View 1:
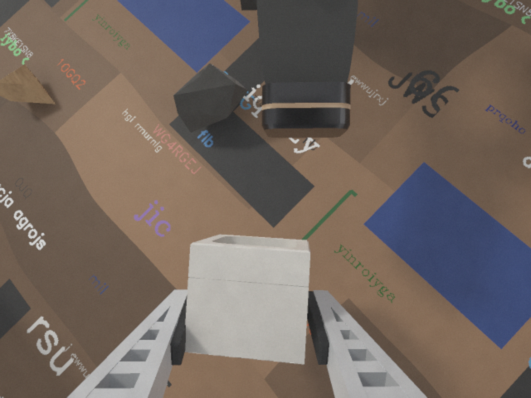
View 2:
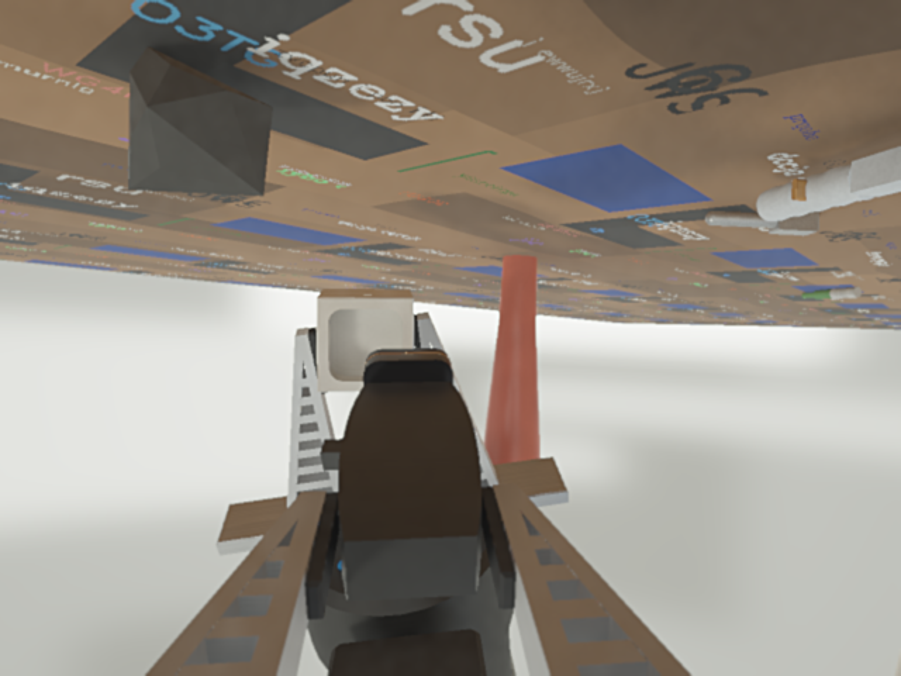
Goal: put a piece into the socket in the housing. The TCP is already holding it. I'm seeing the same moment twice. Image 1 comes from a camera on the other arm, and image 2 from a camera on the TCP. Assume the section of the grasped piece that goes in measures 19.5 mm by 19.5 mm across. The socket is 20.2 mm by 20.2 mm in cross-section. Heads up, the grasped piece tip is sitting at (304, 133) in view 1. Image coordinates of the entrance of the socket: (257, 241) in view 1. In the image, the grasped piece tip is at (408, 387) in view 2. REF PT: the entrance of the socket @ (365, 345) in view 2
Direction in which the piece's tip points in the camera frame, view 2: [-0.08, -0.27, 0.96]

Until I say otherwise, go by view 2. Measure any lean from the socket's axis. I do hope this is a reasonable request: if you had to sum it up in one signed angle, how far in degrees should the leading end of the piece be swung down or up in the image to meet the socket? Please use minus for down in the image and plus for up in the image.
-5°
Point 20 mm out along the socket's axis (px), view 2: (363, 361)
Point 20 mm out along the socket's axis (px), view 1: (261, 163)

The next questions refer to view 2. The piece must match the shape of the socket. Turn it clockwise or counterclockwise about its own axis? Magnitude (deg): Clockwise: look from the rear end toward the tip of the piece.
1° clockwise

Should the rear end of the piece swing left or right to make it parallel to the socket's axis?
Right

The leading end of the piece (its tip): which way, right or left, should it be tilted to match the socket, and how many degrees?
Left, 3°
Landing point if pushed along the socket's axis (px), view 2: (403, 361)
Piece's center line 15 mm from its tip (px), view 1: (305, 69)
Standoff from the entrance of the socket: 0.0270 m
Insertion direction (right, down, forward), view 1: [-0.06, 1.00, -0.03]
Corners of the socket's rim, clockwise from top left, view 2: (327, 308), (402, 309), (402, 381), (328, 381)

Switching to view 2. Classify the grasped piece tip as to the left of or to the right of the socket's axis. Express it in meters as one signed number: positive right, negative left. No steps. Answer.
0.0104
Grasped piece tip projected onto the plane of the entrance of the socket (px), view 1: (298, 245)

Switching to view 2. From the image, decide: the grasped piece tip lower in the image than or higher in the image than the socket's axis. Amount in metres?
0.0048 m lower

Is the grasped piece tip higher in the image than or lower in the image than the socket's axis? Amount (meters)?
0.0048 m lower
